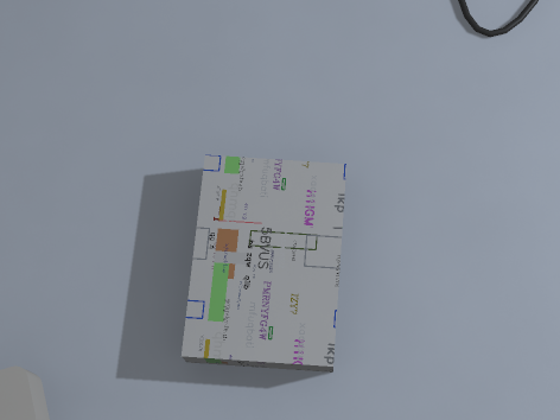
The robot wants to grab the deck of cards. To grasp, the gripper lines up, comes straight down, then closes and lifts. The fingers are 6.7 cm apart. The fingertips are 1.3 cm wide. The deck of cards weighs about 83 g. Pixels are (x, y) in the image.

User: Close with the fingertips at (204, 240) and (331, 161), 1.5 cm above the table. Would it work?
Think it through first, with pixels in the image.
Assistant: Way in: a finger hits the deck of cards at (343, 171).
Answer: No.
